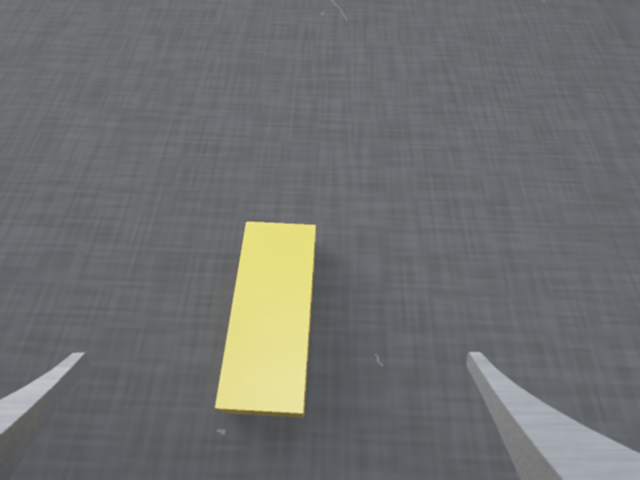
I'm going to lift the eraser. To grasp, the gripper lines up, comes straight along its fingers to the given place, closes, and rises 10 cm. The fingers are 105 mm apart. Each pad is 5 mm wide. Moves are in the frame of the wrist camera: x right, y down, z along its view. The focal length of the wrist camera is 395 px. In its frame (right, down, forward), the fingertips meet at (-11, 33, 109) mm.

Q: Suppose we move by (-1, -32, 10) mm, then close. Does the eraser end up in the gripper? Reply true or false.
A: false
